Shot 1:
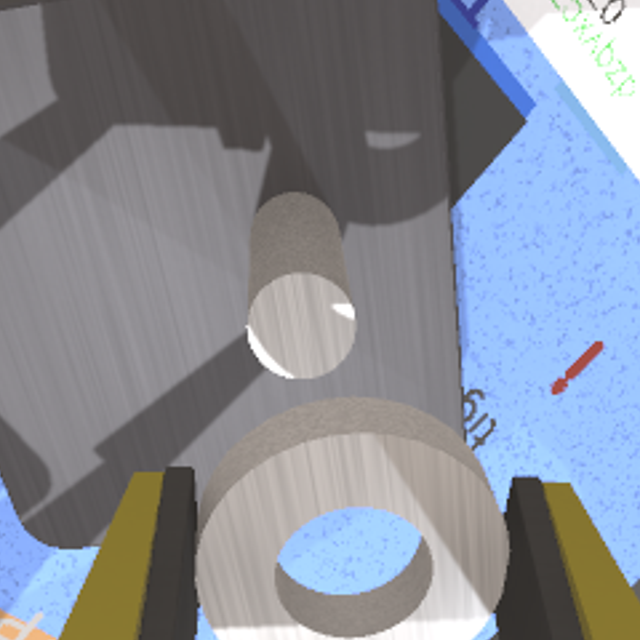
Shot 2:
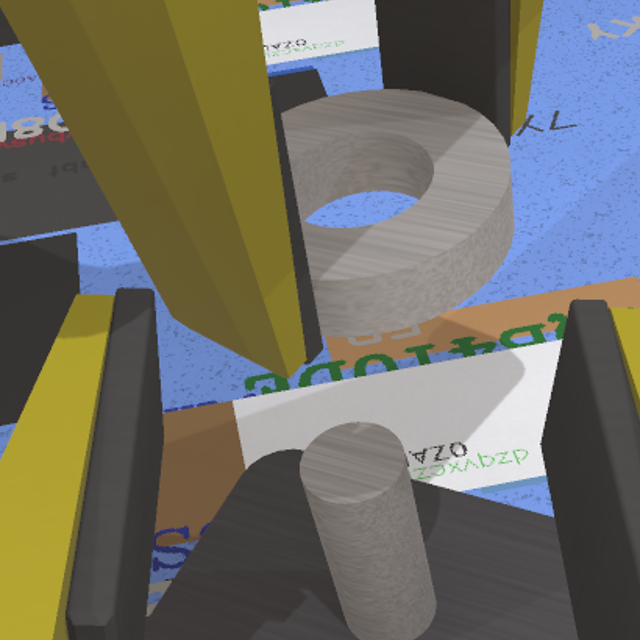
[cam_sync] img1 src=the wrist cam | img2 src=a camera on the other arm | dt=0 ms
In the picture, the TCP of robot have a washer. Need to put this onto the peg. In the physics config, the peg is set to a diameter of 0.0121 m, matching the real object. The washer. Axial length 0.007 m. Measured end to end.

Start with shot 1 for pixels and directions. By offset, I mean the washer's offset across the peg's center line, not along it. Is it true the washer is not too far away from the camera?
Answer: No

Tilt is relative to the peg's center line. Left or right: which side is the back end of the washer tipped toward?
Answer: Right

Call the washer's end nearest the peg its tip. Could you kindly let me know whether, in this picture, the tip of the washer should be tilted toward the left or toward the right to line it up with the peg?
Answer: The tip should be tilted toward the right.

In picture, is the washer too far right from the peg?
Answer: Yes
